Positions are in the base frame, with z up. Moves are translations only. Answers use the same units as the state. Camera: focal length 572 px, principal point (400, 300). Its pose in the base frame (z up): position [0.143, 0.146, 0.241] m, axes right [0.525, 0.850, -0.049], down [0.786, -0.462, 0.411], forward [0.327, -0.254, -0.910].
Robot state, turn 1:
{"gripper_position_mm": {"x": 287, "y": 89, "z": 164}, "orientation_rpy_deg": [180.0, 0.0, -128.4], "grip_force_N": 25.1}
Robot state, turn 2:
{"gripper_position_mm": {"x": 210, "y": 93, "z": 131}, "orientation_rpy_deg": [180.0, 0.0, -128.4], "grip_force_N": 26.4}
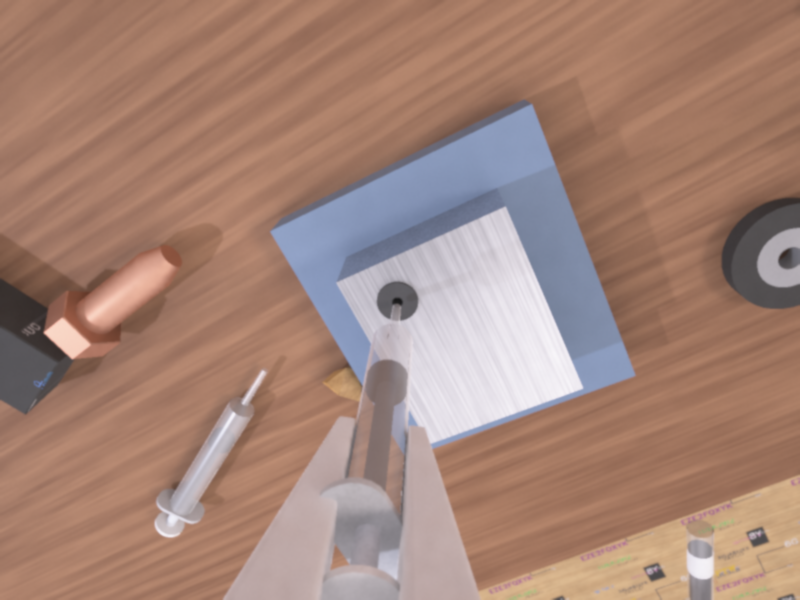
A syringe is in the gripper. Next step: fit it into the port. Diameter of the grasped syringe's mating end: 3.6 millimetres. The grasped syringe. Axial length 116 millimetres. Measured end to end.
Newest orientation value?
[180.0, 0.0, -128.4]
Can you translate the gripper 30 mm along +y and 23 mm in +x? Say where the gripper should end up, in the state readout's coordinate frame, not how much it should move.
{"x": 233, "y": 123, "z": 131}
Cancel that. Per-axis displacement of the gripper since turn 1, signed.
{"x": -77, "y": 4, "z": -33}
